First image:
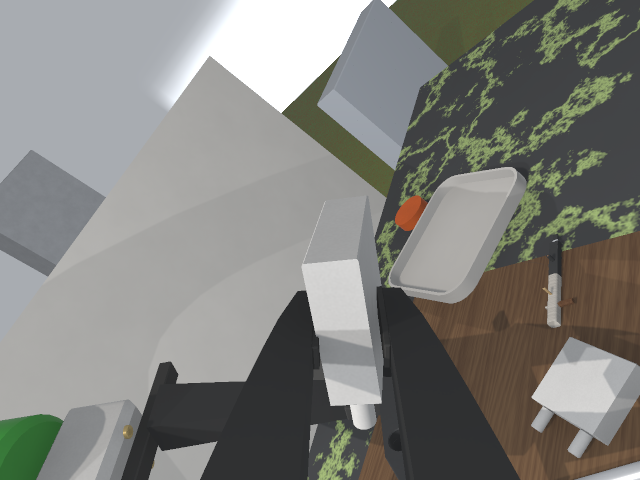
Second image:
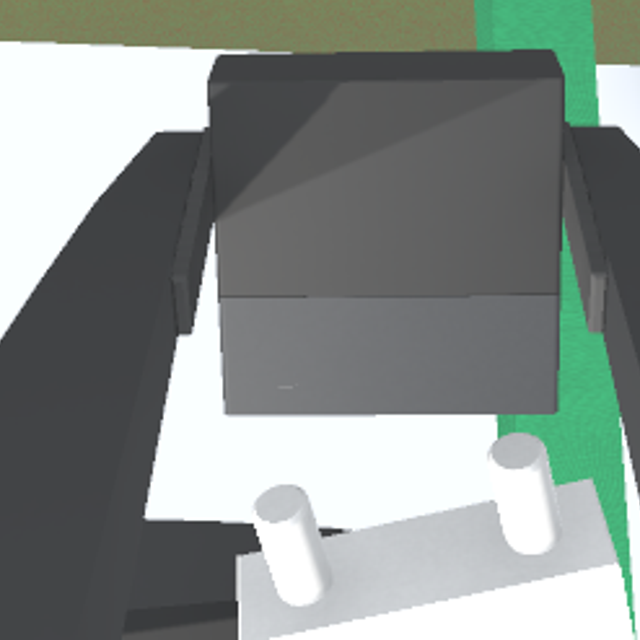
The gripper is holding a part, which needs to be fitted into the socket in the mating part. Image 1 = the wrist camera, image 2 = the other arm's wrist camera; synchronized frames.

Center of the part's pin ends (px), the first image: (367, 390)
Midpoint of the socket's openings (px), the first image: (394, 401)
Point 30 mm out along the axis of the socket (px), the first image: (360, 334)
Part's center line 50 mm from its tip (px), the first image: (341, 239)
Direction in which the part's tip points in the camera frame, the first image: [0.17, 0.91, 0.39]
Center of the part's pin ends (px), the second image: (396, 477)
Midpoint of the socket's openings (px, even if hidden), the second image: (390, 390)
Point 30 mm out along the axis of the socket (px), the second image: (393, 617)
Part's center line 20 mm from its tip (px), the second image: (431, 600)
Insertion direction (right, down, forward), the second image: [-0.03, -0.96, -0.27]
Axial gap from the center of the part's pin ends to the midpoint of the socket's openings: 6.9 mm
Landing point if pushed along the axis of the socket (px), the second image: (396, 421)
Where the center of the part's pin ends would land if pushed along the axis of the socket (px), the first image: (375, 404)

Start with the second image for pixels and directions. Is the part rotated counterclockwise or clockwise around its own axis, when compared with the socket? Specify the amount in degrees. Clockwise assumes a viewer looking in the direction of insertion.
Clockwise, 5°

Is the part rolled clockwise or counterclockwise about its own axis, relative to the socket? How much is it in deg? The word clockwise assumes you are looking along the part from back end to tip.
Clockwise, 5°

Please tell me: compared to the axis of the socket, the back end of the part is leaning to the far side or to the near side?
Far side

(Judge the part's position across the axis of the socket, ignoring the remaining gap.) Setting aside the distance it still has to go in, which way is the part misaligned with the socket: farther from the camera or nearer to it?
Nearer

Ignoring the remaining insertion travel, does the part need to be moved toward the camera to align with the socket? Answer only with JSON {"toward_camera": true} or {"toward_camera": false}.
{"toward_camera": false}

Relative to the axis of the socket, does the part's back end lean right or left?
Right

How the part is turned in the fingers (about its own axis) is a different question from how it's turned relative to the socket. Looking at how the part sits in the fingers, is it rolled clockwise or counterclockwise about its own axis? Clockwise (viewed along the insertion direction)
Clockwise
